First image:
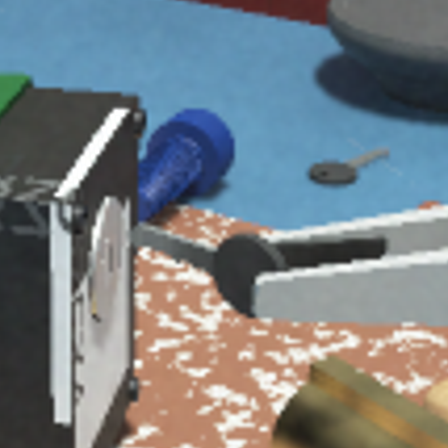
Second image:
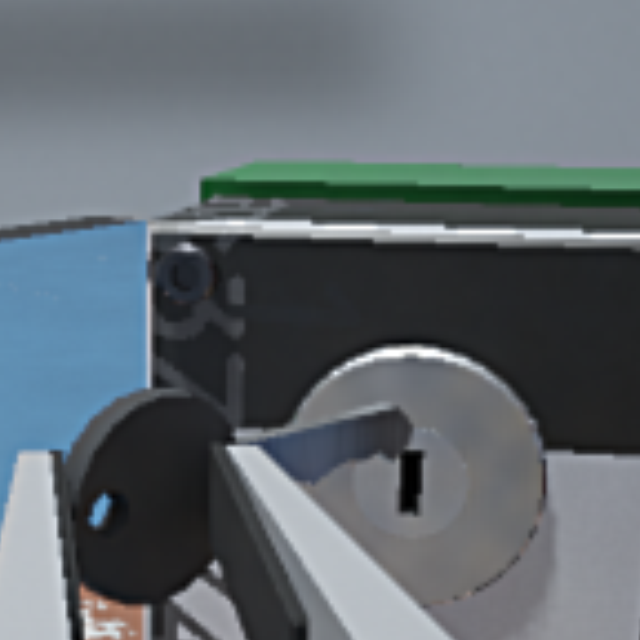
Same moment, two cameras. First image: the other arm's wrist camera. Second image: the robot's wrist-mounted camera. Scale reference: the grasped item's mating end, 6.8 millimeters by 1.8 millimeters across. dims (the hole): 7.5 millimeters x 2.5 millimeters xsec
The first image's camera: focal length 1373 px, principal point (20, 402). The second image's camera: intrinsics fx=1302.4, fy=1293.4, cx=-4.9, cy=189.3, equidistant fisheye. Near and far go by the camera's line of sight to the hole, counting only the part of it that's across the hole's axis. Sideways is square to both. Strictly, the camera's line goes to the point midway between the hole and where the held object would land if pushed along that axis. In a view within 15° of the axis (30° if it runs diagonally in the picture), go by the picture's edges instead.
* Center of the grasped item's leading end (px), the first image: (130, 234)
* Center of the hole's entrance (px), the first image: (109, 259)
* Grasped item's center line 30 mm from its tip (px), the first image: (231, 268)
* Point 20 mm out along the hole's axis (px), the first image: (192, 268)
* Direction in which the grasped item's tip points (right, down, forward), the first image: [-0.69, -0.33, 0.64]
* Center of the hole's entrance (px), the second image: (410, 482)
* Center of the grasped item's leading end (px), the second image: (405, 431)
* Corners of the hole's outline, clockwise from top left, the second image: (401, 449), (423, 451), (419, 515), (397, 514)
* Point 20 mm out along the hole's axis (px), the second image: (379, 547)
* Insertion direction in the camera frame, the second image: [0.44, -0.10, 0.89]
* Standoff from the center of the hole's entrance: 5.0 mm
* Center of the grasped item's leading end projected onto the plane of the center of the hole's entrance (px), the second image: (412, 418)
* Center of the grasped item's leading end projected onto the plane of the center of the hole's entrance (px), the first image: (109, 232)
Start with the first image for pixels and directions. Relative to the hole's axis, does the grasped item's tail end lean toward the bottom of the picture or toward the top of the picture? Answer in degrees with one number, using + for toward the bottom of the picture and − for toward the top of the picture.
11
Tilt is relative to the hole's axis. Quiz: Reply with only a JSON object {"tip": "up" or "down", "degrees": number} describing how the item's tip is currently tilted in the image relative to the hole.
{"tip": "up", "degrees": 11}
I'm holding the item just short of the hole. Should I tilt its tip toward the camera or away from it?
Toward the camera.
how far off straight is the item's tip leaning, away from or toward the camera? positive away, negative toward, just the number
+28°
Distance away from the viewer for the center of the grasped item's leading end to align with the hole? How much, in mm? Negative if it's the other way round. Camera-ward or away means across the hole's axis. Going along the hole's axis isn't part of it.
3.4
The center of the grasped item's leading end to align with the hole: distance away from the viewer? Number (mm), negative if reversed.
3.4
